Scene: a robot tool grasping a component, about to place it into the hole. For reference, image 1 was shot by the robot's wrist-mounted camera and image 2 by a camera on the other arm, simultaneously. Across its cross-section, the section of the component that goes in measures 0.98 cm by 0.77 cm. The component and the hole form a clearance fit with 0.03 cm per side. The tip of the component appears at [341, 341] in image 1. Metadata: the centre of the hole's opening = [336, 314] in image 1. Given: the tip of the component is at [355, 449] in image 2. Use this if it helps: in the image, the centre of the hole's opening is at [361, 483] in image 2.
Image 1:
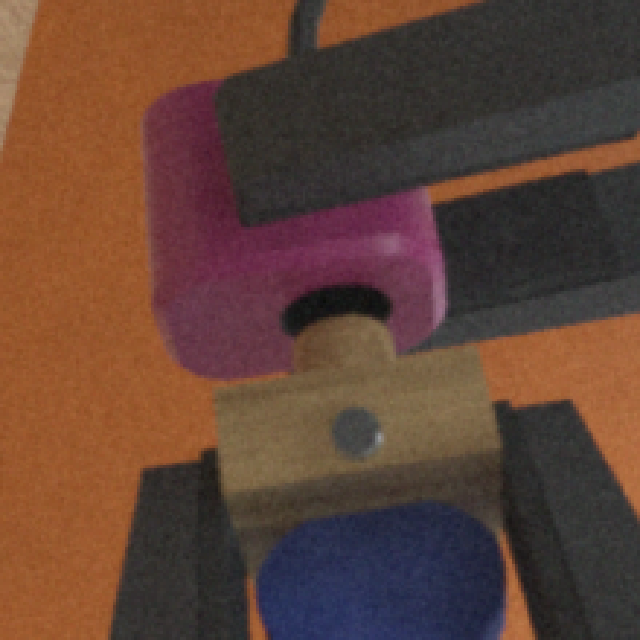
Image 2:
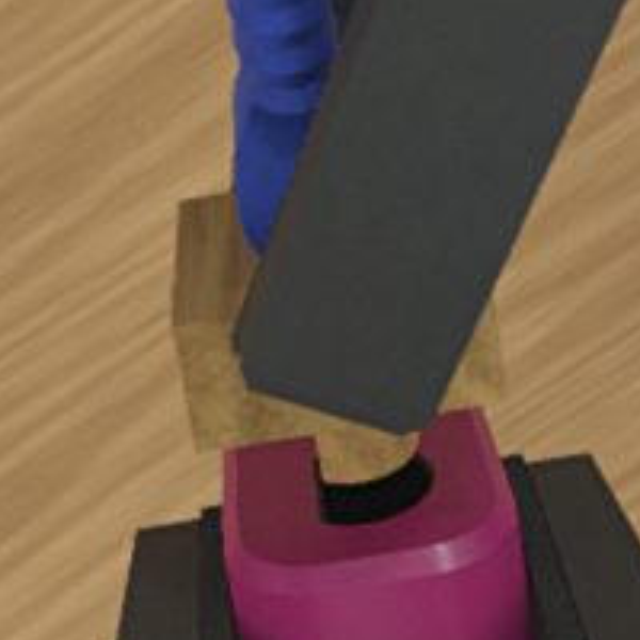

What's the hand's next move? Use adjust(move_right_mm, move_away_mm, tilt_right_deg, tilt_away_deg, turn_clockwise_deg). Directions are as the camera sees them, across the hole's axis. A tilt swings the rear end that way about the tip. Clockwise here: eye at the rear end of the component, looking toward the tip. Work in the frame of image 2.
adjust(0.0, 0.0, 0, 0, 0)
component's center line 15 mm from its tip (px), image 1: [365, 490]
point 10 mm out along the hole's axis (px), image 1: [352, 409]
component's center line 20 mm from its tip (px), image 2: [314, 208]
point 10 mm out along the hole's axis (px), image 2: [341, 365]
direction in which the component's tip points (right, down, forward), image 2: [0.17, 0.96, 0.22]
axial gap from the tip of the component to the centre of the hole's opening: 2.9 mm
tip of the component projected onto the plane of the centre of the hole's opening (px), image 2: [361, 483]
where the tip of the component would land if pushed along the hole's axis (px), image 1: [336, 314]
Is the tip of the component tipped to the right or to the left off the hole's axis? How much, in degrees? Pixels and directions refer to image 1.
0°
